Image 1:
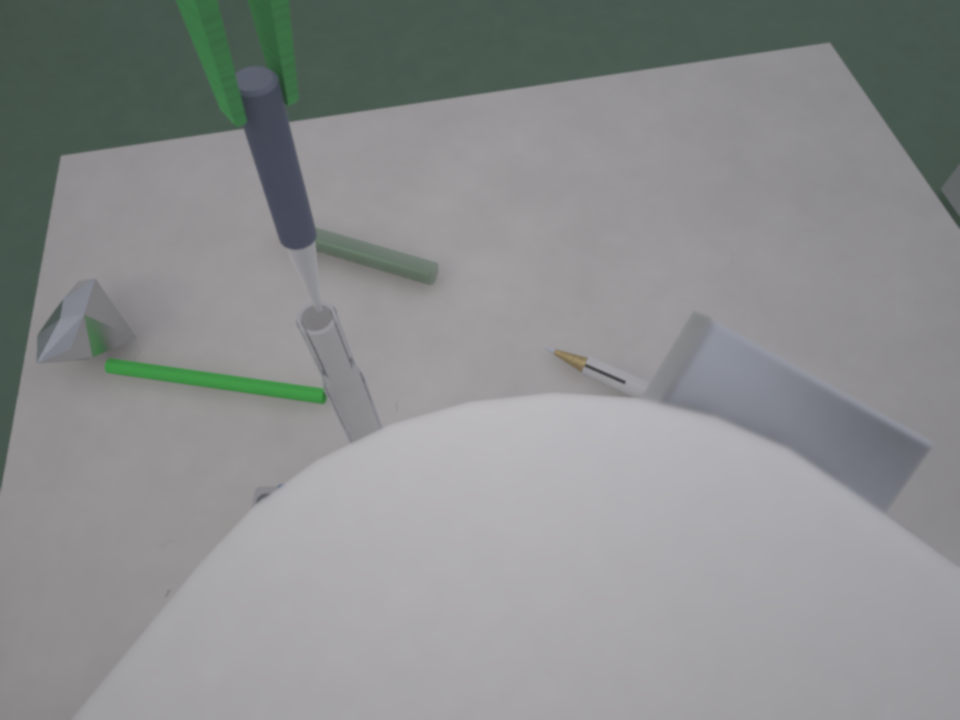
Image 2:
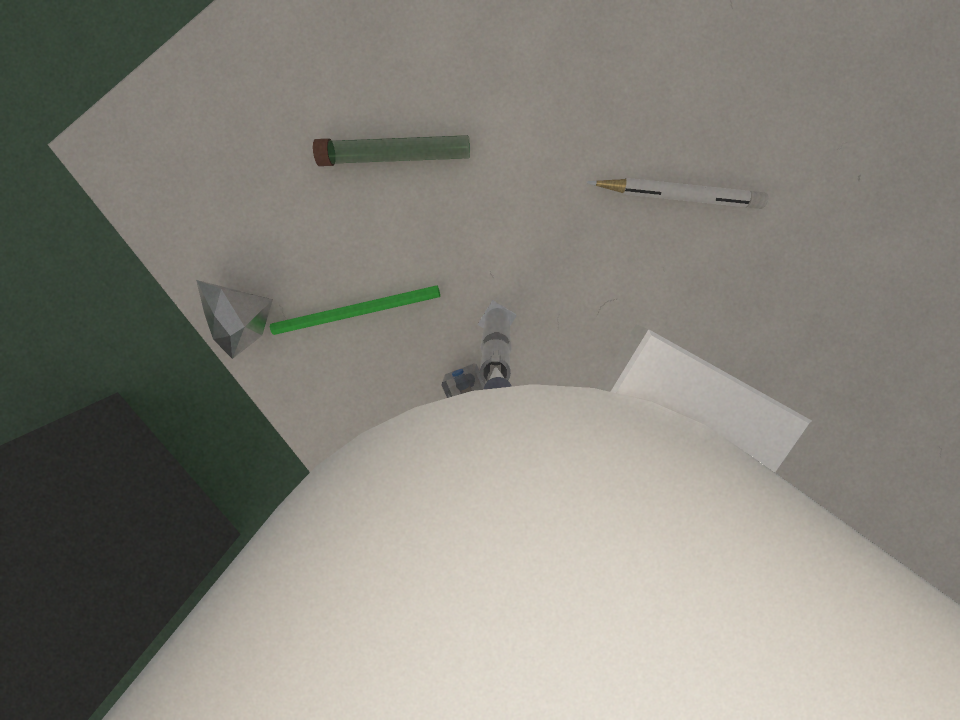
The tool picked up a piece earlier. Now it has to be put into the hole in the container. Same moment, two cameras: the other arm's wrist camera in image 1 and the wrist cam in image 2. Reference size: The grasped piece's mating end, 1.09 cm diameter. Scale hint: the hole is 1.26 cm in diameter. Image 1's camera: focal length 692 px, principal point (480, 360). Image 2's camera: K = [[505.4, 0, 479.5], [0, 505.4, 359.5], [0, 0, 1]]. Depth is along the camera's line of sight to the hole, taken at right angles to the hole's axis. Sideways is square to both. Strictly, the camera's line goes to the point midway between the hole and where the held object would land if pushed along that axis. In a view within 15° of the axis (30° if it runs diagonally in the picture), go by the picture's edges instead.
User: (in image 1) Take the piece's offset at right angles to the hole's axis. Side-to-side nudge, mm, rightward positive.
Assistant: -2.1 mm
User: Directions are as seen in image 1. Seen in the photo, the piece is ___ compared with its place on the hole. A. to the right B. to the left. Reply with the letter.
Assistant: A
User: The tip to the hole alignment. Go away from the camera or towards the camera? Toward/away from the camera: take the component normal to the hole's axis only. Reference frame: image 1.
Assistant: Towards
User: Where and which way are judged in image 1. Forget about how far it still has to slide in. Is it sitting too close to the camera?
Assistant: No
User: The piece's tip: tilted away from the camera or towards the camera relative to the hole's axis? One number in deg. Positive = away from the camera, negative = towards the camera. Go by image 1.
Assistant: -1.1
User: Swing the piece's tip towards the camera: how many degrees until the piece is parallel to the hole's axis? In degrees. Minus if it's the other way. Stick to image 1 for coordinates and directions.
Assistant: -1.1
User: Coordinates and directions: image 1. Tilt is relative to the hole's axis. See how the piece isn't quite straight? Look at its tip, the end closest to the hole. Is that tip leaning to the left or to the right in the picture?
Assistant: Left
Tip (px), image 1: (319, 309)
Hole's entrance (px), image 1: (316, 317)
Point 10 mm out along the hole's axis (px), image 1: (310, 303)
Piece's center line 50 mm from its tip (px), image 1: (293, 219)
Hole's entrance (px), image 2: (495, 372)
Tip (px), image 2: (495, 369)
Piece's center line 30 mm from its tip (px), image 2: (497, 384)
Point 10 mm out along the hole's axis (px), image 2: (495, 378)
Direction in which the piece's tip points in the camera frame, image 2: [0.01, -0.21, 0.98]
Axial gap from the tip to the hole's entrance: 2.2 mm
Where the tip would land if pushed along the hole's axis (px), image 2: (495, 368)
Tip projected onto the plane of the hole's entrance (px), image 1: (320, 312)
